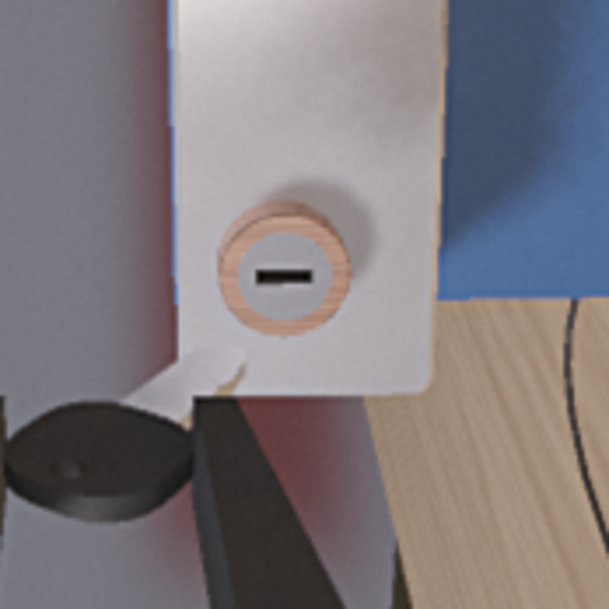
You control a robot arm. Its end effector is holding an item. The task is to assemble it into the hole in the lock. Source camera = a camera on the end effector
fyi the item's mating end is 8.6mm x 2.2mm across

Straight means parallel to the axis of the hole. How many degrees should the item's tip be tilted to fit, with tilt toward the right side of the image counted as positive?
-31°
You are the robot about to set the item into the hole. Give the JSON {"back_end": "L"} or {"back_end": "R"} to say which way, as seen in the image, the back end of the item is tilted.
{"back_end": "L"}
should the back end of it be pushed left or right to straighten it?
right
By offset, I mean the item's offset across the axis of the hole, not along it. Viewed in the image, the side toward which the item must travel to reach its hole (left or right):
Right
